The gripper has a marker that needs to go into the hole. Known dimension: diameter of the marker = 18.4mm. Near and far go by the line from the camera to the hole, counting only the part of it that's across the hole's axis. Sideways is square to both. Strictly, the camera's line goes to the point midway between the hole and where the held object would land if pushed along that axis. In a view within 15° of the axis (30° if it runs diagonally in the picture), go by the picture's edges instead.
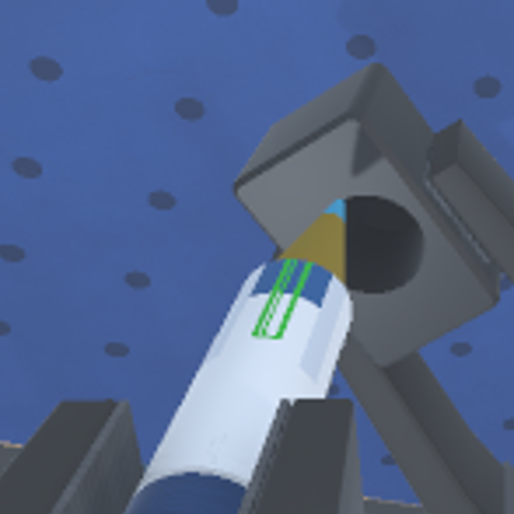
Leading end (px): [339, 202]
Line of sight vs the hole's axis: 29 degrees
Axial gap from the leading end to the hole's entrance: 7.4 mm
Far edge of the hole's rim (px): [352, 290]
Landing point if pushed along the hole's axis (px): [345, 187]
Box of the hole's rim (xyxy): [313, 195, 425, 293]
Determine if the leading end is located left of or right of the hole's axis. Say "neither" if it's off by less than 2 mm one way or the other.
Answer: Left
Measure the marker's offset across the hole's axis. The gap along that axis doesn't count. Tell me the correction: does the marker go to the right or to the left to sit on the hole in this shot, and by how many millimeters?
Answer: To the right, 8.8 millimeters
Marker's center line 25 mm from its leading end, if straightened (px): [314, 263]
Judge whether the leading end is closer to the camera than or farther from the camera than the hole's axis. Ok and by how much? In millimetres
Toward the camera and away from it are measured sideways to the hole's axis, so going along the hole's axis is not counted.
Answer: 11.3 mm closer
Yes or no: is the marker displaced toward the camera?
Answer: Yes
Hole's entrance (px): [369, 245]
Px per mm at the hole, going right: 4.7
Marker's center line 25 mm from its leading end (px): [314, 263]
